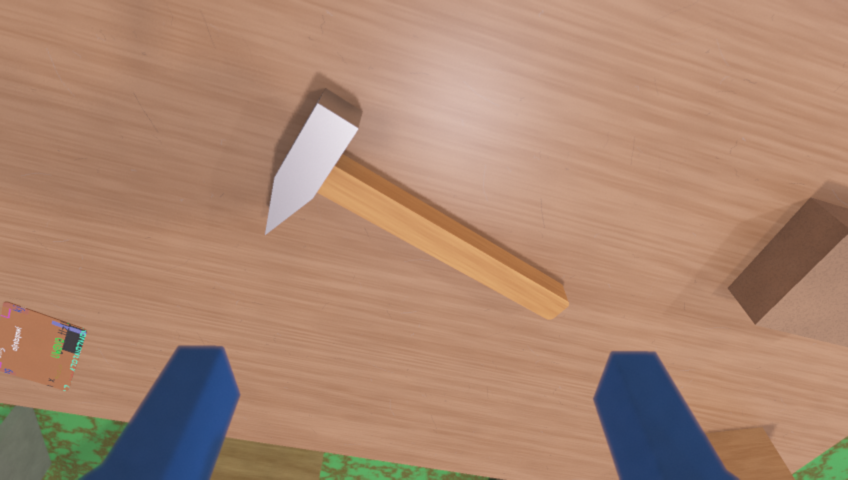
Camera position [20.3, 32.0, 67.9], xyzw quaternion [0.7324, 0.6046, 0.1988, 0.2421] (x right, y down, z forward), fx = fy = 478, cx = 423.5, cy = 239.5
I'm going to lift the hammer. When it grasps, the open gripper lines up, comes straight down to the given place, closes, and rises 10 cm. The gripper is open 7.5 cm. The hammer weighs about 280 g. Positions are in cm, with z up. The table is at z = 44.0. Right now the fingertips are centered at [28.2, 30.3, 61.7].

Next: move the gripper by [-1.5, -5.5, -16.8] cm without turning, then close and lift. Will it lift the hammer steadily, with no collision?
No.
